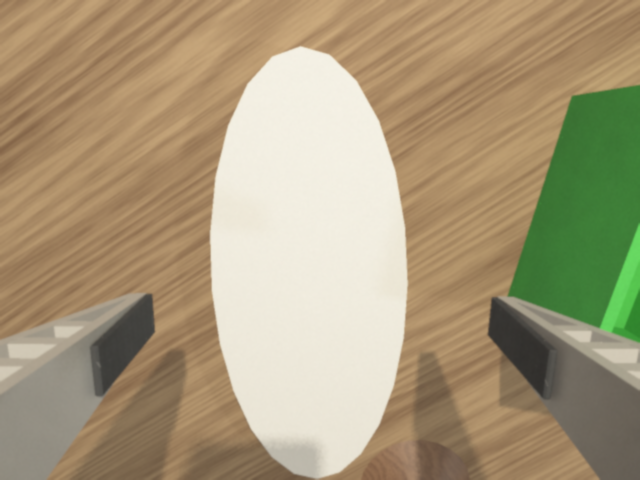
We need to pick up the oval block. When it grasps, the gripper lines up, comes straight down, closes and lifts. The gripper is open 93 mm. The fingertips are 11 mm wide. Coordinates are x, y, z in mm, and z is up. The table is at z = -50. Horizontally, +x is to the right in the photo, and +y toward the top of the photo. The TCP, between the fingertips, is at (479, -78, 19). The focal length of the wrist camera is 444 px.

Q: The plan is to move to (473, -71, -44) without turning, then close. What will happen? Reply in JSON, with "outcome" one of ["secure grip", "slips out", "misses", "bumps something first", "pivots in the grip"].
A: {"outcome": "secure grip"}

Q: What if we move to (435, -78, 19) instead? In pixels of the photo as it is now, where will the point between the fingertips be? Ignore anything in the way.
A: (164, 315)

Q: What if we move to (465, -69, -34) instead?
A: (283, 238)

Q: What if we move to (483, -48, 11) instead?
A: (334, 199)

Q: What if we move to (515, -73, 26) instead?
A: (460, 305)

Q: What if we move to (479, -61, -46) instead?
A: (319, 214)

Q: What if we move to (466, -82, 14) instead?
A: (278, 320)
